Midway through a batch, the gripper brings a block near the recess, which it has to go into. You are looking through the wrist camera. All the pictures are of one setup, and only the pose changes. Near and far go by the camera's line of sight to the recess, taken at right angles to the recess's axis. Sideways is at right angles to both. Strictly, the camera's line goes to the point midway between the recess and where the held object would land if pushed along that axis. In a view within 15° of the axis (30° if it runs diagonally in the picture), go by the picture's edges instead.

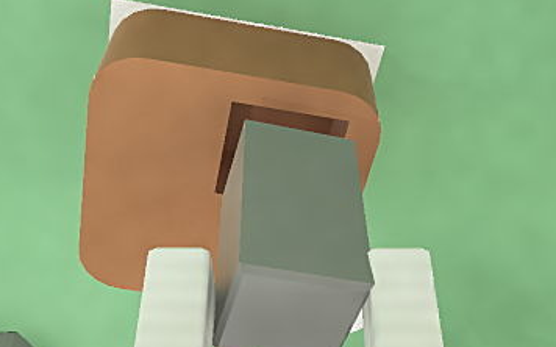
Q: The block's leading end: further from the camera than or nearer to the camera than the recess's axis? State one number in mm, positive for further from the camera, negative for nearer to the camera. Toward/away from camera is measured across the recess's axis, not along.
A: -3
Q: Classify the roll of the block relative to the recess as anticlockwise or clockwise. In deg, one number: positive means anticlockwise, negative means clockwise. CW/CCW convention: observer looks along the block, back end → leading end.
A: -3
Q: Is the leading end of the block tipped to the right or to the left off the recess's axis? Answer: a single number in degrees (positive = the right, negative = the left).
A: -1
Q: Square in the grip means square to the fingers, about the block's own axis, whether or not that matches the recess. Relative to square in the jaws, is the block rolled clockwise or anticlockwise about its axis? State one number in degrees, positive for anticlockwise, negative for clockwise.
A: -15
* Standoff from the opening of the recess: 6 mm

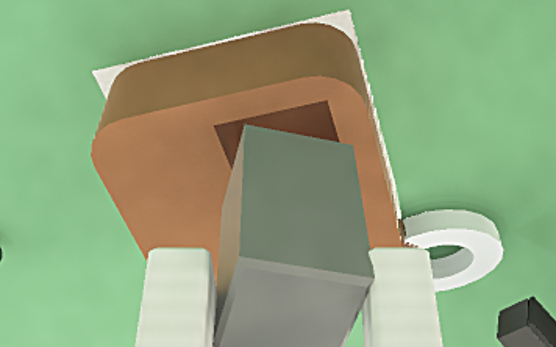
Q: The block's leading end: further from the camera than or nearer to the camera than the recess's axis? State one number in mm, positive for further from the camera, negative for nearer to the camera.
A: -3
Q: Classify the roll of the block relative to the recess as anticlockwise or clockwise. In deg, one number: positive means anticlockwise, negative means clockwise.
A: -29
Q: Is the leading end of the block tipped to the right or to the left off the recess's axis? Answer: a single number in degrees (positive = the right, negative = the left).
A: -1
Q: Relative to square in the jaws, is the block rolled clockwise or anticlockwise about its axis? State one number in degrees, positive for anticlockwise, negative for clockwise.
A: -14
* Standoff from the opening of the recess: 8 mm

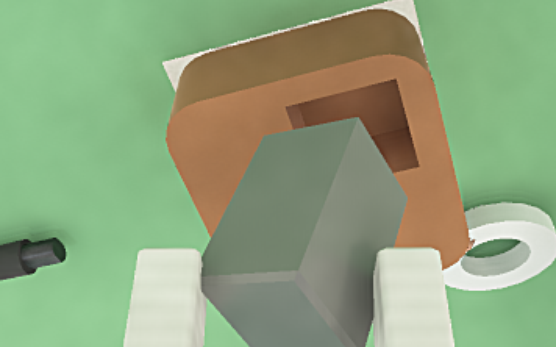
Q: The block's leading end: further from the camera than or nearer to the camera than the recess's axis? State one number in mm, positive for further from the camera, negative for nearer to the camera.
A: -5
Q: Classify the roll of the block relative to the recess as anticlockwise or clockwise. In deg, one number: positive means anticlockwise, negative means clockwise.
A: 12
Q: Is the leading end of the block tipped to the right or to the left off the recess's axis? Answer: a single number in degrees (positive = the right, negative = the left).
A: 20
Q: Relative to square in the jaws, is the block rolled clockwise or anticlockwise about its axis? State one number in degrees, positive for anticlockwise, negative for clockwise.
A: 31
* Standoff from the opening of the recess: 14 mm

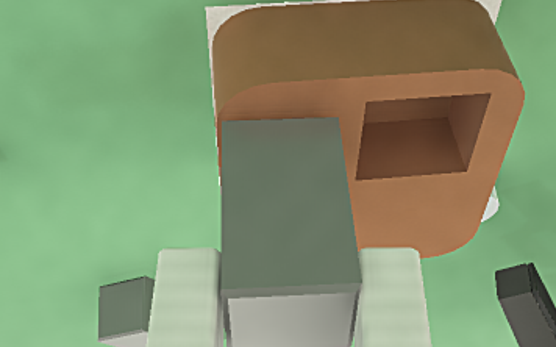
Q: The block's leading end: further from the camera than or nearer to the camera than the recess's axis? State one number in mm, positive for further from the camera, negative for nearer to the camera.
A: -5
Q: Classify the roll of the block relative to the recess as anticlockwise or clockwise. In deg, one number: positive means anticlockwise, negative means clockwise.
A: 0
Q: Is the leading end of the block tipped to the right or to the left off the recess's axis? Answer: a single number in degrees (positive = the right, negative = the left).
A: 3
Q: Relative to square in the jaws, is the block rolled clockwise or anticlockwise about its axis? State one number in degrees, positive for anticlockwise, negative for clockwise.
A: -1
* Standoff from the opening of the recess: 1 mm

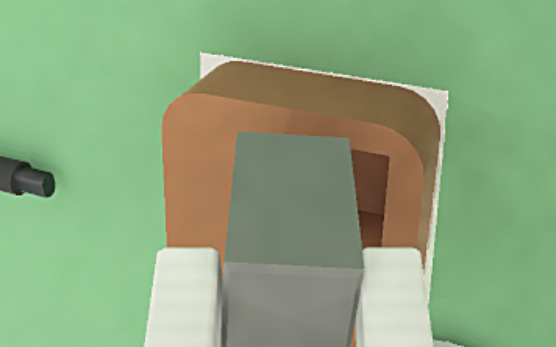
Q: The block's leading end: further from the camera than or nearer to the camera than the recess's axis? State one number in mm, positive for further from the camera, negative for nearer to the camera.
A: -4
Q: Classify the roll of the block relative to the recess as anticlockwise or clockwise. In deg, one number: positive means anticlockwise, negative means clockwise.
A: -4
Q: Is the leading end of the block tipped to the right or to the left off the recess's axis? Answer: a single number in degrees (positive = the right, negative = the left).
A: -22
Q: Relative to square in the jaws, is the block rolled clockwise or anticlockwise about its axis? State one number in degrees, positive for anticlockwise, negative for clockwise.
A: -4
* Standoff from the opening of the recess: 8 mm

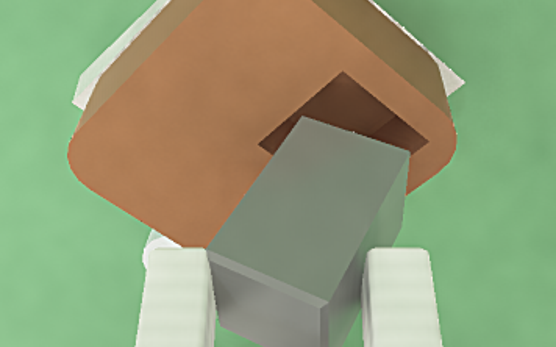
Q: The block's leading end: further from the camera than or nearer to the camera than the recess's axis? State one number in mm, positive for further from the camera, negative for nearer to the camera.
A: 2
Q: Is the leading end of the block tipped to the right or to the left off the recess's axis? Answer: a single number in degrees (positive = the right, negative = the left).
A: 26
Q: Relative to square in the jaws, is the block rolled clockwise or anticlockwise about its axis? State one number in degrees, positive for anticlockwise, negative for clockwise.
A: 2
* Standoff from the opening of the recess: 5 mm

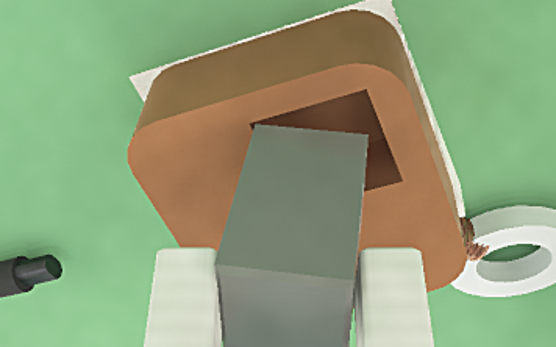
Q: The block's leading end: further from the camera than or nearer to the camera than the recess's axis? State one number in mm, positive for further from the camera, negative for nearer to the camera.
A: 1
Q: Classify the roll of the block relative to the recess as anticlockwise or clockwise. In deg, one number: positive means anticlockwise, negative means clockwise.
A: -21
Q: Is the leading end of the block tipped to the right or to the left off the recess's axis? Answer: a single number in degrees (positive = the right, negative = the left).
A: 6
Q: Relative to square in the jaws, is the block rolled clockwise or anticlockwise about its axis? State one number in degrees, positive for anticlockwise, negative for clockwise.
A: 0
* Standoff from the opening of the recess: 2 mm

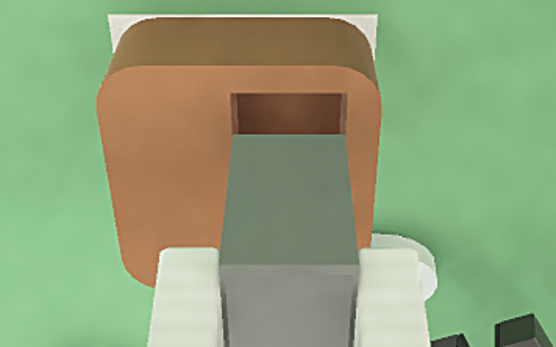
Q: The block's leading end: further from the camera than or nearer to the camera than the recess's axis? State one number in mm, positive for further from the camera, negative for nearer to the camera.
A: 0
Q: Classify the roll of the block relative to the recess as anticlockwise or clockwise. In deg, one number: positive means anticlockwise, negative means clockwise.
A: 0
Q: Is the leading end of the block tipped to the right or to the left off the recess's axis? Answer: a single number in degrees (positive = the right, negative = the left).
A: 0
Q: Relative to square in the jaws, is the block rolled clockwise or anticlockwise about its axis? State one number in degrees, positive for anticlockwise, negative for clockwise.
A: 0
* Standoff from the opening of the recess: 10 mm
